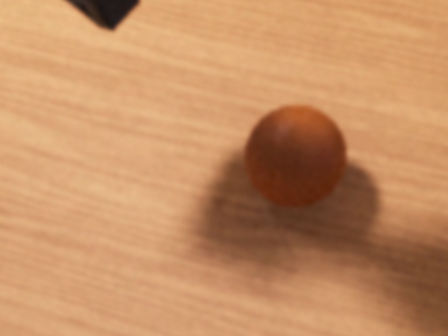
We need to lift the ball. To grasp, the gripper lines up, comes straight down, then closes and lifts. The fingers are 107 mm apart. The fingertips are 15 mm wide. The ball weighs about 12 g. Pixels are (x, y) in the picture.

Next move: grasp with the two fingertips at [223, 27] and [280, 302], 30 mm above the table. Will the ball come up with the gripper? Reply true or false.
false
